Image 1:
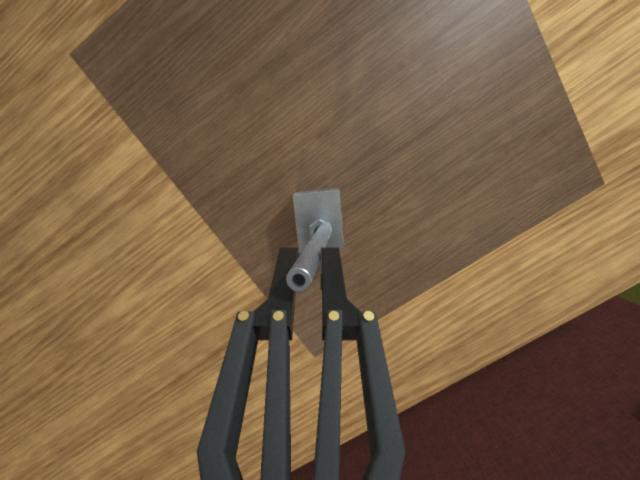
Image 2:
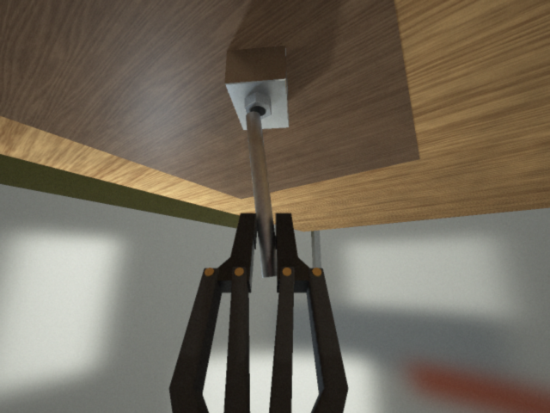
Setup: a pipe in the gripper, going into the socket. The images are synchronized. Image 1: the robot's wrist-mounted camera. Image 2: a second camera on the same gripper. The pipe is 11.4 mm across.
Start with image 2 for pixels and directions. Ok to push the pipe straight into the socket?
No. Swing the pipe's back end 7° left, pivoting on its tip. Move the pipe 4 mm right and 4 mm toward the camera. Then guide it straight in.
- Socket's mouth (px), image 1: x=320, y=232
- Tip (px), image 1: x=325, y=229
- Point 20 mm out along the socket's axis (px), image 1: x=320, y=237
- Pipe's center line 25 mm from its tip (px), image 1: x=322, y=235
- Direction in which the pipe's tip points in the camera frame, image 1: [0.12, -0.23, 0.96]
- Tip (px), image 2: x=253, y=116
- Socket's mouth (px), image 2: x=258, y=111
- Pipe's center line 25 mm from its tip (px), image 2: x=256, y=146
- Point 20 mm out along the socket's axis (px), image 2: x=257, y=134
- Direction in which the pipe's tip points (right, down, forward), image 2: [-0.12, -0.96, 0.25]
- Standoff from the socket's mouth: 2 mm
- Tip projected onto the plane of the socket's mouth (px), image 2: x=253, y=114
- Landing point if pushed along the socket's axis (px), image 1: x=325, y=228
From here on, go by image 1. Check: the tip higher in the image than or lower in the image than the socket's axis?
Higher
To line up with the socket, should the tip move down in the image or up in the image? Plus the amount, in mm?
3 mm down
